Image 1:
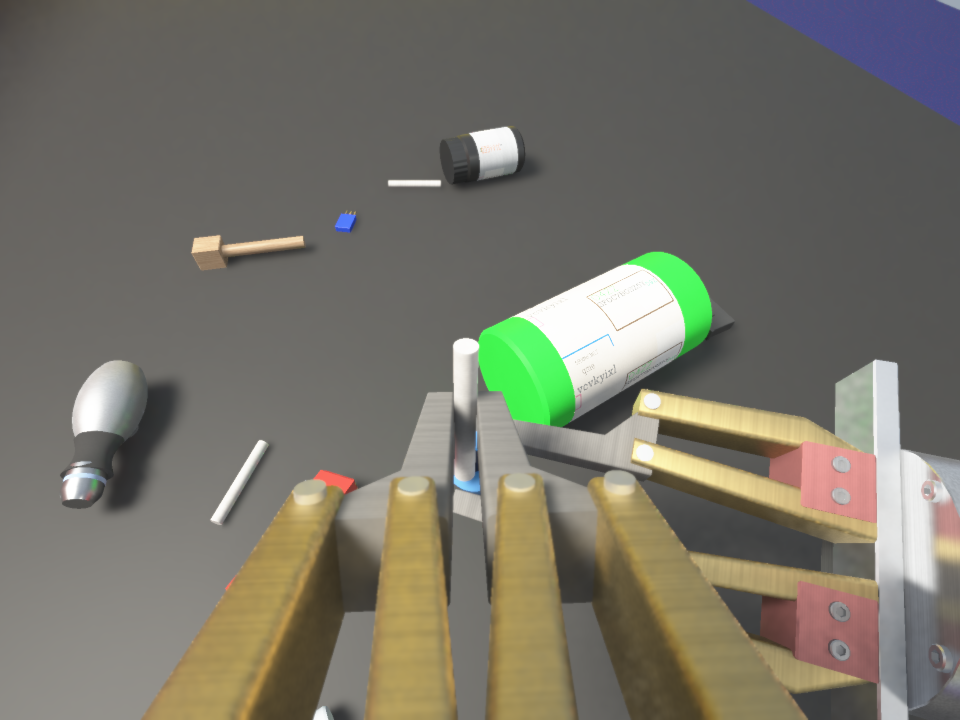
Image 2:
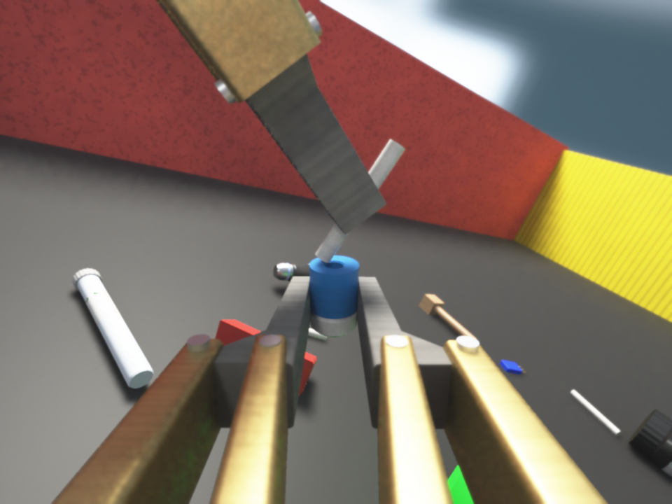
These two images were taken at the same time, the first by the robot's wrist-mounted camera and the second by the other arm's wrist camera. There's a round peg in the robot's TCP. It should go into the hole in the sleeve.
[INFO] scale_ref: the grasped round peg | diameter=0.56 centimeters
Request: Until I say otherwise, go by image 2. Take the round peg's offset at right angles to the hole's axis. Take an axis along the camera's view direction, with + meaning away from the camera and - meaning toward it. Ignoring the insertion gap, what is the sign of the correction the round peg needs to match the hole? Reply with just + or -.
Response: -
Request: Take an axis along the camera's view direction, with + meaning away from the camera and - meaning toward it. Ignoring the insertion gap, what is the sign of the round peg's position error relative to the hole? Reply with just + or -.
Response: +
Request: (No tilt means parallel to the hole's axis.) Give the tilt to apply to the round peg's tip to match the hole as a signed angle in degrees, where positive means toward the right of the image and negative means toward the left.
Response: +32°
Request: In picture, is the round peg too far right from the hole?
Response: No
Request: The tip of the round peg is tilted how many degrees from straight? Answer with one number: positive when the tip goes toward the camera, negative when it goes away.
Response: +3°
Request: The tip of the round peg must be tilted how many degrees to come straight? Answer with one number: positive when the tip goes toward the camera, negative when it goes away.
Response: -3°
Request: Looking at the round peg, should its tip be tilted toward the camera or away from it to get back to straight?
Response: away
